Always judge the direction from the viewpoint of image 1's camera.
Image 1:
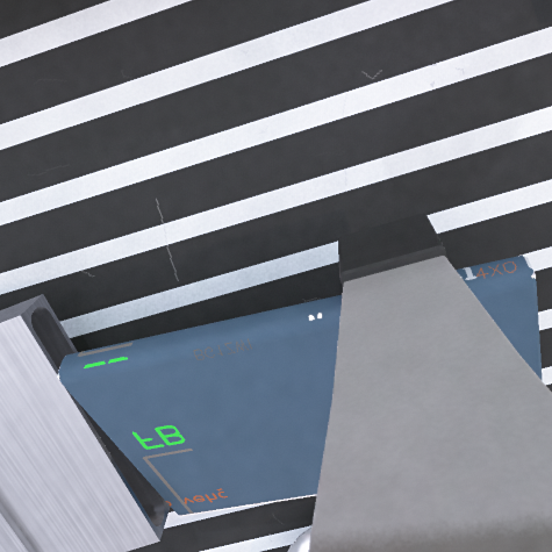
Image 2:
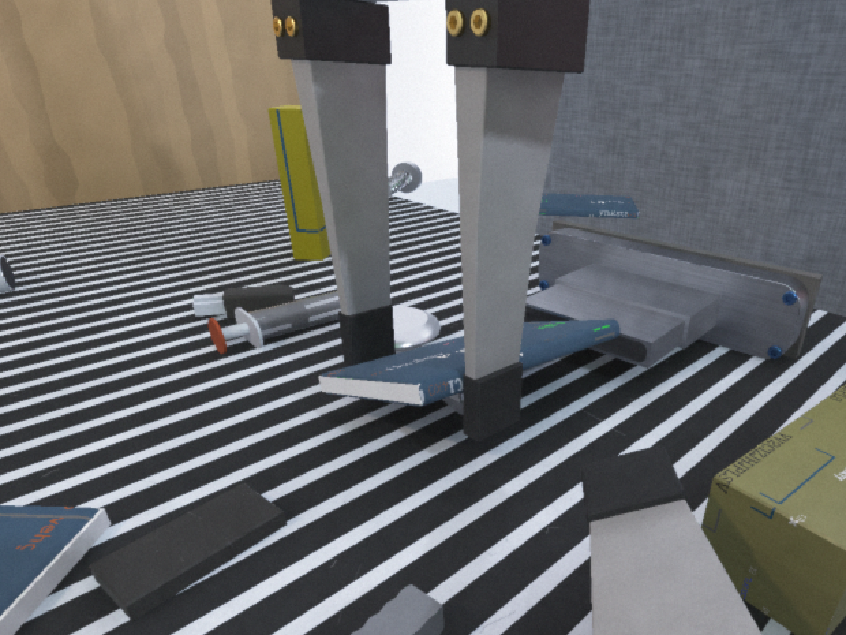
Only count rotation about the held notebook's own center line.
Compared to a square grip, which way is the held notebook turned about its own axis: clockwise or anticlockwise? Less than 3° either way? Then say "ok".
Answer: anticlockwise
